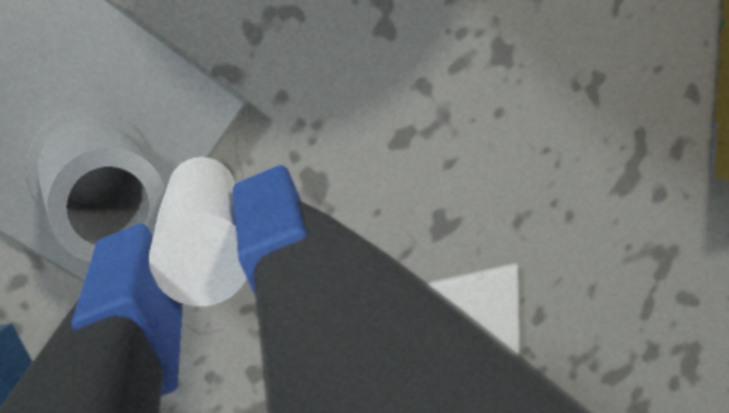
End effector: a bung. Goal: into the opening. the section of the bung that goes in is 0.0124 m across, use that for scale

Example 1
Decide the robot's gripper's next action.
Swing the bung's tail end 14 degrees right and 6 degrees toward the top of the picture, pivoting on its tip. Shift the bung 14 mm left and 3 mm toward the bottom of the picture. Then slide it straight in.

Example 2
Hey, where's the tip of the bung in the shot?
(201, 189)

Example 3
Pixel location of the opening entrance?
(108, 207)

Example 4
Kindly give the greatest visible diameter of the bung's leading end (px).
66 px

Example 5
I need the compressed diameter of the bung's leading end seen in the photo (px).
62 px

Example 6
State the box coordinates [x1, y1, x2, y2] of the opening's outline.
[66, 166, 149, 246]

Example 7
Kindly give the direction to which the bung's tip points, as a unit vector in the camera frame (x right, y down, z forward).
[0.00, -0.38, 0.92]

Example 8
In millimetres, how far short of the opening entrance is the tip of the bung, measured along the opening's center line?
4 mm

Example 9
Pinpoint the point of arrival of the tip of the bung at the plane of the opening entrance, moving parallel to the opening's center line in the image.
(196, 183)
